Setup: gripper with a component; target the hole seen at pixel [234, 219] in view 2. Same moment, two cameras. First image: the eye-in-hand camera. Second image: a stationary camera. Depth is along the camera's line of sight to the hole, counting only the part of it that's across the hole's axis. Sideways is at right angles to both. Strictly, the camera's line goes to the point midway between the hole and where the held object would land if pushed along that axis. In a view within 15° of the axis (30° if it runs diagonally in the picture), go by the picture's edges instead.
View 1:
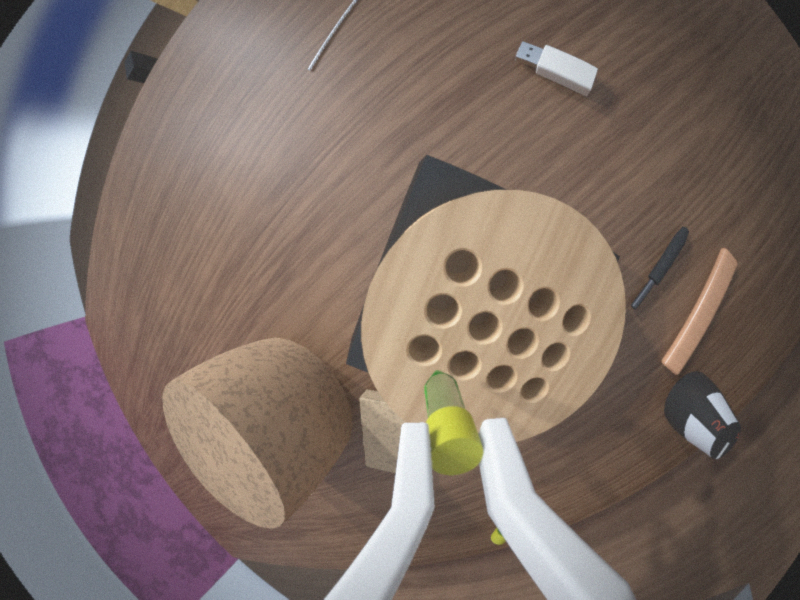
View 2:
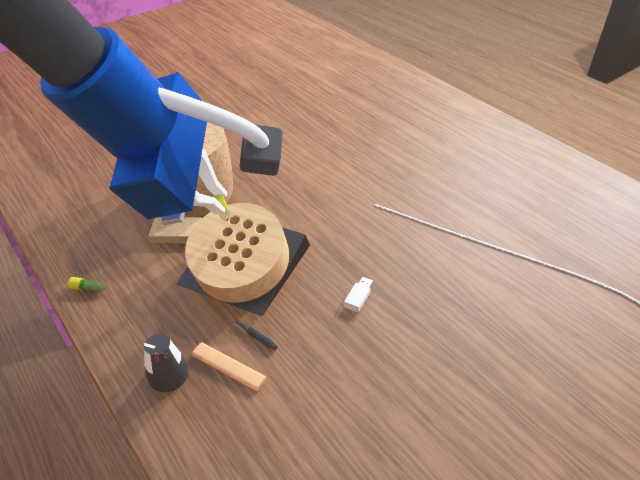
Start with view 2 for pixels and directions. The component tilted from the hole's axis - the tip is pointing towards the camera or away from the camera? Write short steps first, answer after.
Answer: Tip at (227, 220)
30 mm back along its center line: (220, 205)
If it were straight, that would be at (219, 203)
The difference has a component of 1.9 px towards the camera
At about 0.77 px/mm, that's 1.9 / 0.77 = 2.5 mm
Its tail end leans asin(2.5 / 30) = 5° that way, so its tip points away from the camera
Final answer: away

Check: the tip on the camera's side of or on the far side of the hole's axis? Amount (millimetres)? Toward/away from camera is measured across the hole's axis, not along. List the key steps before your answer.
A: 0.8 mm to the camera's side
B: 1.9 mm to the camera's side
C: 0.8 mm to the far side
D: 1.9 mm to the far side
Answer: View 2: tip at (227, 220), hole at (234, 219)
View 1: tip at (437, 373), hole at (424, 350)
Let g be the gap along the axis, d the offset away from view 2's camera, and s the offset to the right in view 2
s ≈ -6.7 mm
In view 2 it looks 2.6 mm out along the axis: 0.62 g + 0.79 d + 0.01 s = 2.6
In view 1 it looks 4.6 mm across the axis (right is positive): -0.9 d - 0.43 s = 4.6
Solving: g = 6.7 mm, d = -1.9 mm
Final answer: B
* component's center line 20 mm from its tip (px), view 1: (445, 408)
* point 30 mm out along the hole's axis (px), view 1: (423, 402)
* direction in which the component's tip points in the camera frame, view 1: [0.00, -0.27, 0.96]
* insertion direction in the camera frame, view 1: [0.08, -0.30, 0.95]
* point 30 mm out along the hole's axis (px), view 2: (226, 203)
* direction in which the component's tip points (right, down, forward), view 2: [0.09, 0.47, 0.88]
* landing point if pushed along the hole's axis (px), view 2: (228, 223)
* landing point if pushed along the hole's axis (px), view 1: (436, 363)

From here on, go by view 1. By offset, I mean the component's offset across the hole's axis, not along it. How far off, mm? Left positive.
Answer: -4.4 mm

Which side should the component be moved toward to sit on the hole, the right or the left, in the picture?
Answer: left
